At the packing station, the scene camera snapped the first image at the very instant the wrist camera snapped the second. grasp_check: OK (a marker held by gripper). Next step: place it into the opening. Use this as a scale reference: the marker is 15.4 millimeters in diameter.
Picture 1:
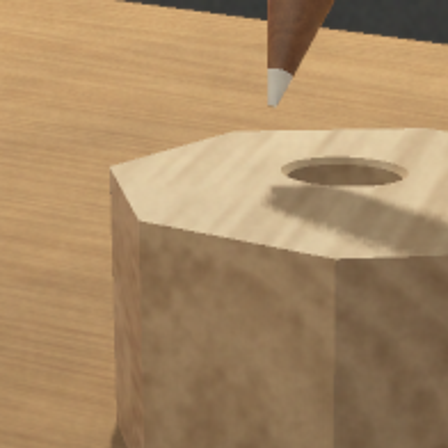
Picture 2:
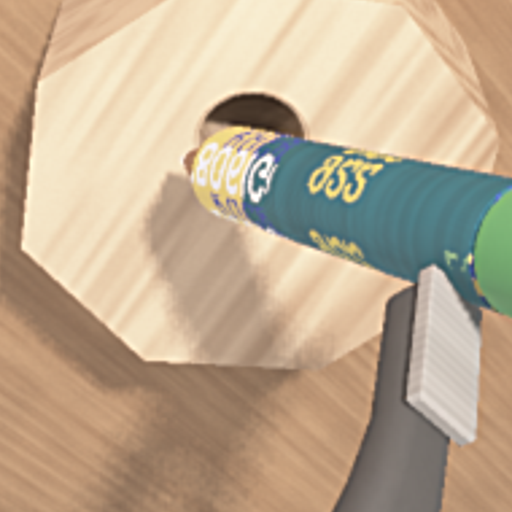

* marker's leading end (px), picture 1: (271, 106)
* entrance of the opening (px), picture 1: (344, 171)
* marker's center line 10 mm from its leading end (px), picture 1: (285, 52)
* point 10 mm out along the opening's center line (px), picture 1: (345, 114)
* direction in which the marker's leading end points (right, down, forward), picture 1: [-0.21, 0.96, -0.17]
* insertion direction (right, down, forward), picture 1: [-0.05, 0.92, 0.38]
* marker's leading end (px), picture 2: (183, 158)
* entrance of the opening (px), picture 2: (252, 141)
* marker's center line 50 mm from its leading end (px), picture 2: (303, 190)
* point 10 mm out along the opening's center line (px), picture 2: (252, 168)
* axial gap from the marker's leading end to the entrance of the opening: 11.3 mm
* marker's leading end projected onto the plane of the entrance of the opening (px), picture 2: (185, 128)
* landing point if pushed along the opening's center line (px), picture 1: (271, 171)

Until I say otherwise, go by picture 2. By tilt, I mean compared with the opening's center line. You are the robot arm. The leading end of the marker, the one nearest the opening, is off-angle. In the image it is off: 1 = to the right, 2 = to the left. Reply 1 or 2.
2

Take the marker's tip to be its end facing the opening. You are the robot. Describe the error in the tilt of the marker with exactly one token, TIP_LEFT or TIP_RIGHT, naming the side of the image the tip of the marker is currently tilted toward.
TIP_LEFT

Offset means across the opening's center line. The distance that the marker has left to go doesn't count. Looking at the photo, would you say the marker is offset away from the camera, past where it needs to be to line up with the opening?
No

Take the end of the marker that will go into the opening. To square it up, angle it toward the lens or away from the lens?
Toward the lens

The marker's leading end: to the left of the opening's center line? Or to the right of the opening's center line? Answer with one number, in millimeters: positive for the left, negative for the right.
12.5

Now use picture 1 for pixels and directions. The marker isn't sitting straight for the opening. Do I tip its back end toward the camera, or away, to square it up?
Toward
